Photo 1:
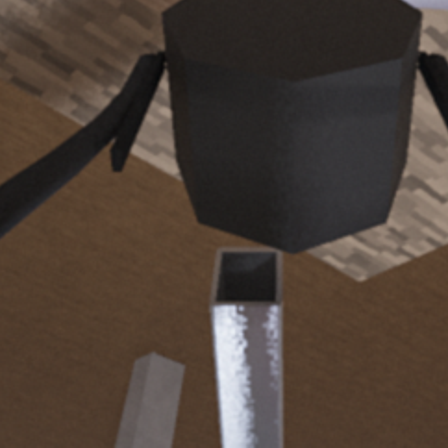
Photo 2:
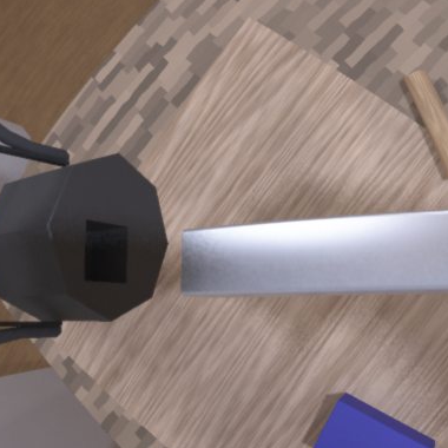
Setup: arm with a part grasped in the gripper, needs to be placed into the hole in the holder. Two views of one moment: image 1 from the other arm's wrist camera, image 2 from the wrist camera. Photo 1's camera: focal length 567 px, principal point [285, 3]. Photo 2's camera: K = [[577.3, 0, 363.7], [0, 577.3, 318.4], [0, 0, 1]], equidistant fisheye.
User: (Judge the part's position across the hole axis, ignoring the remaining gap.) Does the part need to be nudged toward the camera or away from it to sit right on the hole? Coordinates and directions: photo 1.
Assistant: Toward it
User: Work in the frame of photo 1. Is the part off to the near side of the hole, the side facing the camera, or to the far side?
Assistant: far
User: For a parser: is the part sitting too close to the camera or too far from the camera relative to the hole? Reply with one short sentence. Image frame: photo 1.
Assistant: It is too far from the camera.
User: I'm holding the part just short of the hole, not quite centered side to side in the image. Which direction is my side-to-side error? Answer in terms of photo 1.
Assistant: Leftward.
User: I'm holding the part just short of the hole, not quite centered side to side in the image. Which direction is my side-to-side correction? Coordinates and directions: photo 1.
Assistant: Rightward.
